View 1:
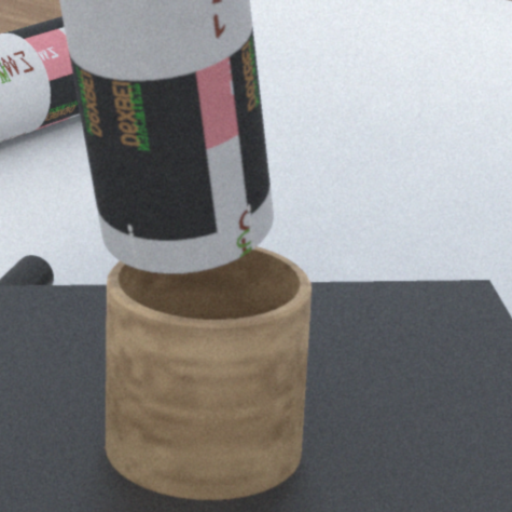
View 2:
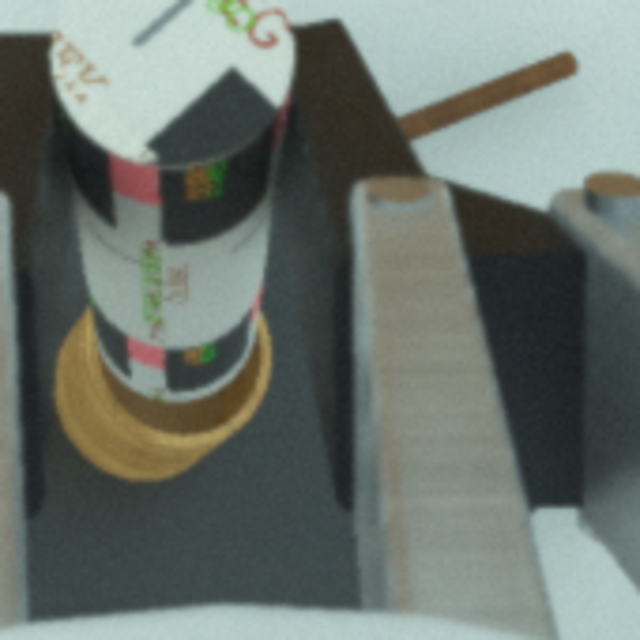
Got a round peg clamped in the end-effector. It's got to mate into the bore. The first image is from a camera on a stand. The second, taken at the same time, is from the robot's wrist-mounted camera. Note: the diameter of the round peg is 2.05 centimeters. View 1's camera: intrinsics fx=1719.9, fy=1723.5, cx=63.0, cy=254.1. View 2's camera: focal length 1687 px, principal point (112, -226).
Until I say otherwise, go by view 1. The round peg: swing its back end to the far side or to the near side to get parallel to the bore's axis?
far side
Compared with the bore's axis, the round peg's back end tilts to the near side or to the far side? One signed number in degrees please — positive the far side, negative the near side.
-11
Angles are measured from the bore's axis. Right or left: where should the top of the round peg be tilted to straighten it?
right
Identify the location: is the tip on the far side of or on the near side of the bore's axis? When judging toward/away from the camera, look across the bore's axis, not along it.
near side
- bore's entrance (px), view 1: (208, 279)
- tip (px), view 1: (187, 222)
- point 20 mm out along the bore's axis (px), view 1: (214, 122)
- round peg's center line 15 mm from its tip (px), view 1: (171, 113)
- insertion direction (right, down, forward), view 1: [0.00, 0.91, 0.41]
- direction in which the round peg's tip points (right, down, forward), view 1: [0.16, 0.81, 0.56]
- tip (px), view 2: (174, 316)
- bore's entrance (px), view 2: (179, 346)
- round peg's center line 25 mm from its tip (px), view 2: (174, 256)
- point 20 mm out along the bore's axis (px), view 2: (219, 305)
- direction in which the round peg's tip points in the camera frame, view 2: [0.03, 0.54, 0.84]
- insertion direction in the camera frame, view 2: [-0.20, 0.53, 0.83]
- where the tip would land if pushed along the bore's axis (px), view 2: (160, 332)
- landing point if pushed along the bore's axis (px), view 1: (185, 282)
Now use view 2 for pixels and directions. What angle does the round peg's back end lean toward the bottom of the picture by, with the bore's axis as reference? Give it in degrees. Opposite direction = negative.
0
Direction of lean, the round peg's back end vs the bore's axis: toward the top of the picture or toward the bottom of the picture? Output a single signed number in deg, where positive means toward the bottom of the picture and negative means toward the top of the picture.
0
